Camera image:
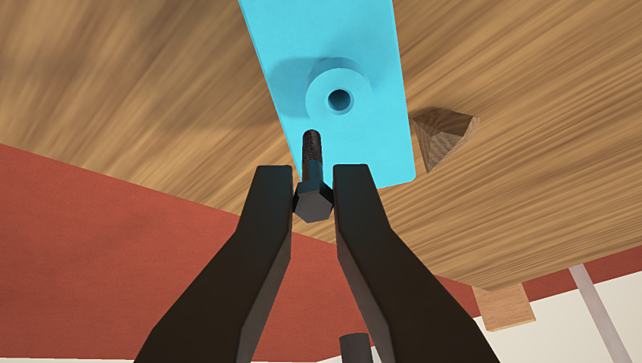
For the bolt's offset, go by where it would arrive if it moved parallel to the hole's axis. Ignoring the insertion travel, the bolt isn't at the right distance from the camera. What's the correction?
Bring it closer to the camera.
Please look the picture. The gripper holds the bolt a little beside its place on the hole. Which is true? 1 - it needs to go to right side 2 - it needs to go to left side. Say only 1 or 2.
1
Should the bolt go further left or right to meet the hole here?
right
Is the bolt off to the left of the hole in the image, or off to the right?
It's off to the left.
